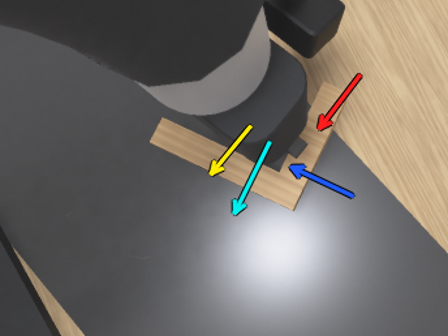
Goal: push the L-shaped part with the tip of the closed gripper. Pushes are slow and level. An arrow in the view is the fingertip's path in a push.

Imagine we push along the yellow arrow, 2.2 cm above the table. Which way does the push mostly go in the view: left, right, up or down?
down

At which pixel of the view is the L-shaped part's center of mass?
(263, 153)

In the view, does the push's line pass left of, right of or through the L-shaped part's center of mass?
Left of it

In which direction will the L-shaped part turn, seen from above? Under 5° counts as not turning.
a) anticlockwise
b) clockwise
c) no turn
a
